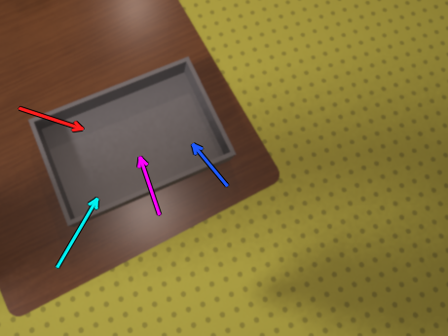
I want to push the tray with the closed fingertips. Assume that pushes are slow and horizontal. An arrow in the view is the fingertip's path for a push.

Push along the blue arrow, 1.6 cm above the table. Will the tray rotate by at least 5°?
Yes.
